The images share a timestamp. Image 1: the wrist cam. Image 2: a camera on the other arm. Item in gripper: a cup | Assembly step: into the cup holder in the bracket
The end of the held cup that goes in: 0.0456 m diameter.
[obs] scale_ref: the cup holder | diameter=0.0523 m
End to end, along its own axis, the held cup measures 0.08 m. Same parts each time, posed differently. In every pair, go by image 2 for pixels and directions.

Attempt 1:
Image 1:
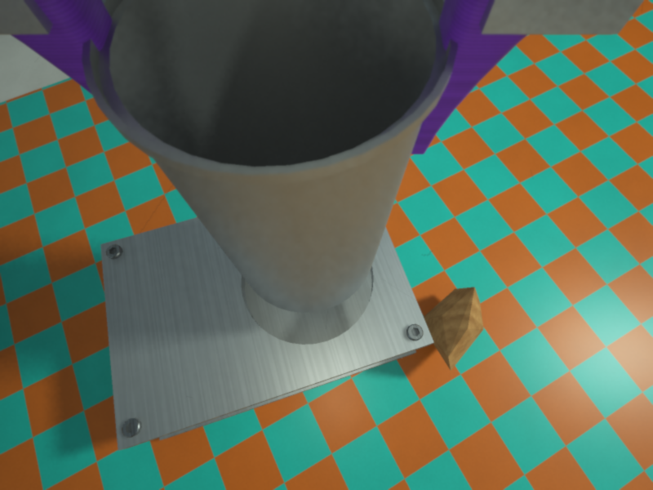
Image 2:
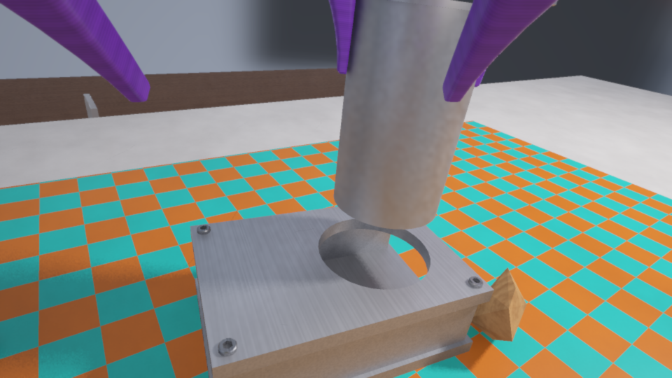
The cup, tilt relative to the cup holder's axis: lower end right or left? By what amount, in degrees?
0°
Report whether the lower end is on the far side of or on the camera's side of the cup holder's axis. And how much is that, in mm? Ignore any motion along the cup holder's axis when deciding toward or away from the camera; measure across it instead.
Far side, 3 mm
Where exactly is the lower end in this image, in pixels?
(384, 200)
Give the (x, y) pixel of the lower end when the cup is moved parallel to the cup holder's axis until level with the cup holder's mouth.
(375, 245)
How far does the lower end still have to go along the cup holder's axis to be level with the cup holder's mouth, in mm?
25 mm

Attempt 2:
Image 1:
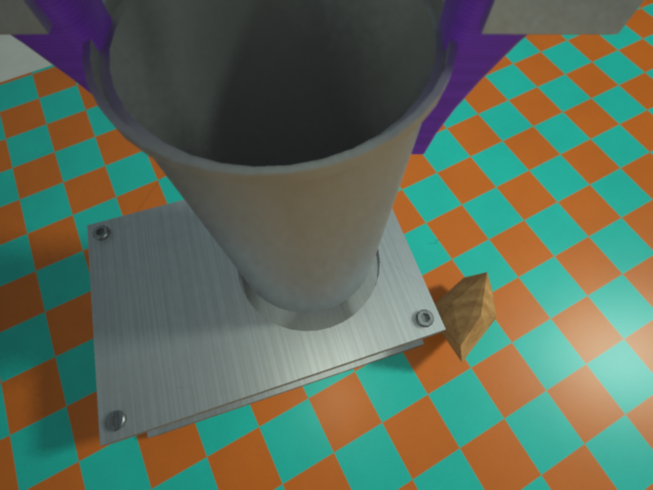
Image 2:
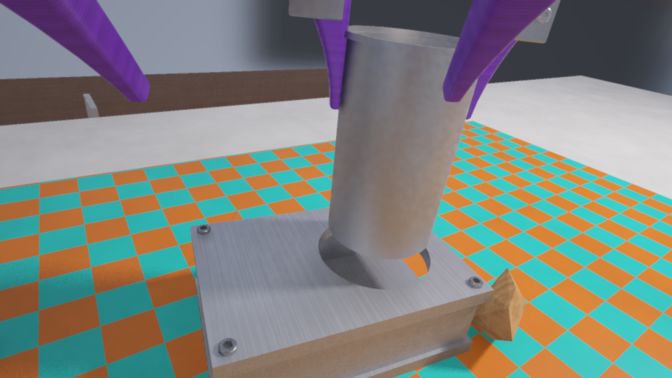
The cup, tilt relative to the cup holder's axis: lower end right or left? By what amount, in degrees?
0°
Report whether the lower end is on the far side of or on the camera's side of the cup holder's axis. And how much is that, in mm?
0 mm
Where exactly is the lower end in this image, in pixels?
(378, 226)
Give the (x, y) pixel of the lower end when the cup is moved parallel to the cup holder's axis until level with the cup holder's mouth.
(374, 249)
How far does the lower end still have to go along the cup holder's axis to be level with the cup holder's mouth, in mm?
13 mm

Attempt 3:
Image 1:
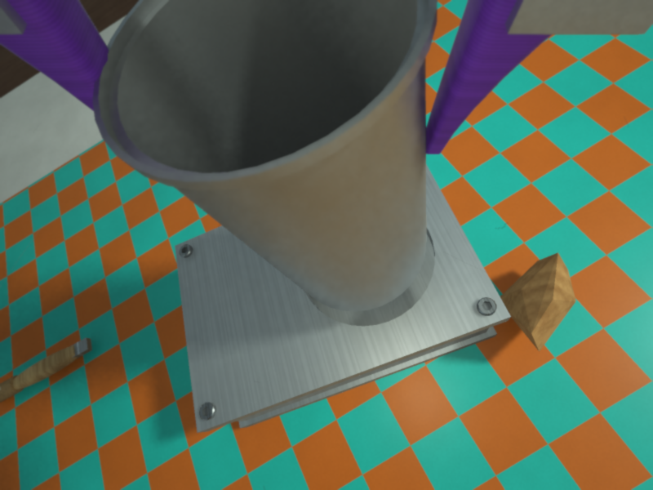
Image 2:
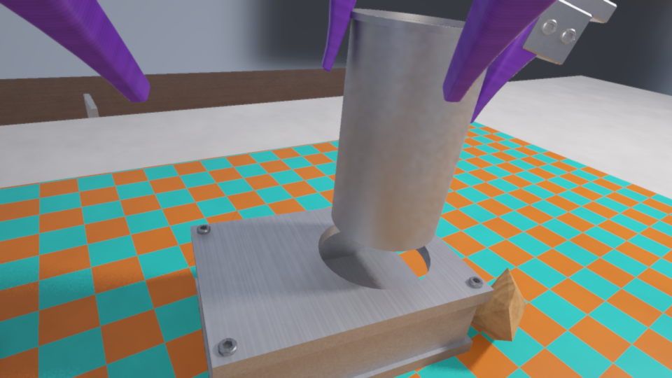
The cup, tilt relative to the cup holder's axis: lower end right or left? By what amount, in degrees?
0°
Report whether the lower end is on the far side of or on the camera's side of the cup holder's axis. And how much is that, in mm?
Camera's side, 2 mm
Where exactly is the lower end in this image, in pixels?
(383, 218)
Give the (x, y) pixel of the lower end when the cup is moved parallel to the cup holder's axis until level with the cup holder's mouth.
(376, 252)
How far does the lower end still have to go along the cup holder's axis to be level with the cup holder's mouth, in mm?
19 mm

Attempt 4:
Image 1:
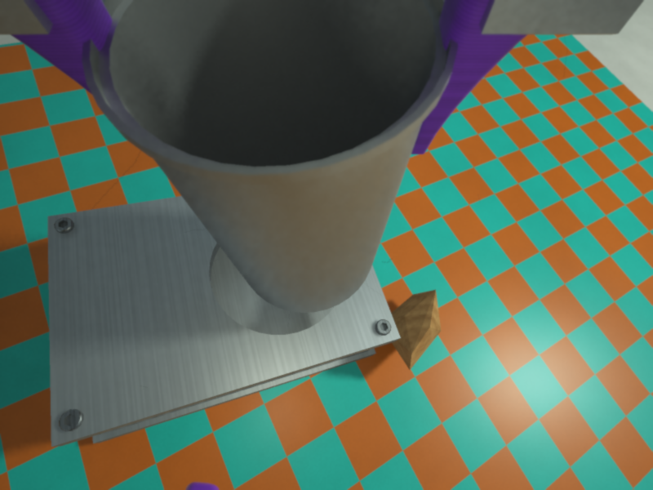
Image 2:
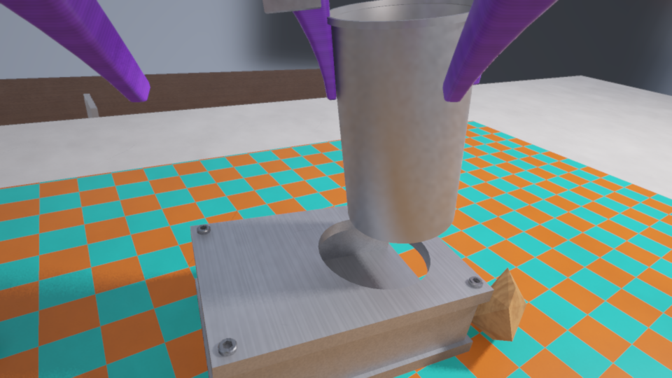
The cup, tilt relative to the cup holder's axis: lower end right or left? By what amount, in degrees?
Right, 9°
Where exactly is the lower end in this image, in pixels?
(400, 209)
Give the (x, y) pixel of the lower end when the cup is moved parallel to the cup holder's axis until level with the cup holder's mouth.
(390, 251)
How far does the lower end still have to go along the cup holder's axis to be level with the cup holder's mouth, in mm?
23 mm

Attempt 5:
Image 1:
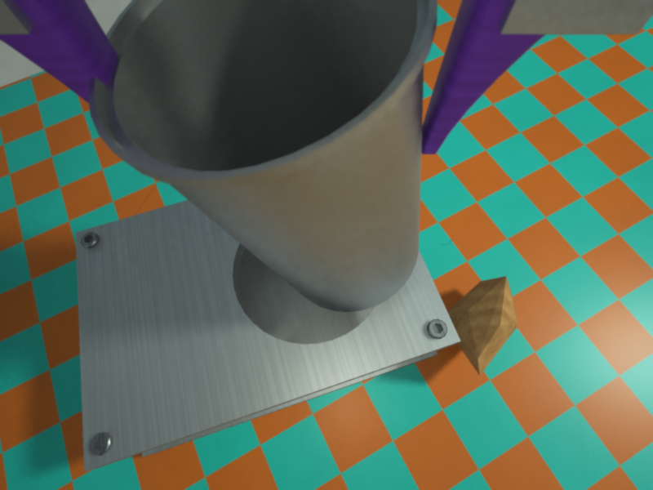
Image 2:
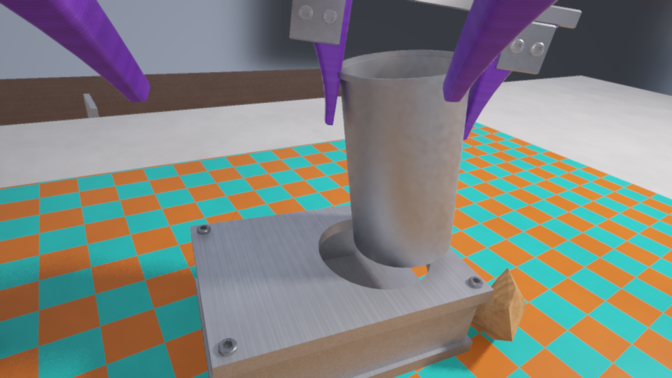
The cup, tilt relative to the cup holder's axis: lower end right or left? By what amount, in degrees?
Right, 10°
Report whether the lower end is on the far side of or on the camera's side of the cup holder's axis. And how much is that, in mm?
Far side, 10 mm
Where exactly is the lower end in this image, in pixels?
(401, 235)
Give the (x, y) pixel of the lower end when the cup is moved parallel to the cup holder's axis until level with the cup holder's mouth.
(399, 242)
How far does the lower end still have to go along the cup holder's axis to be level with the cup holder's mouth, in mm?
4 mm
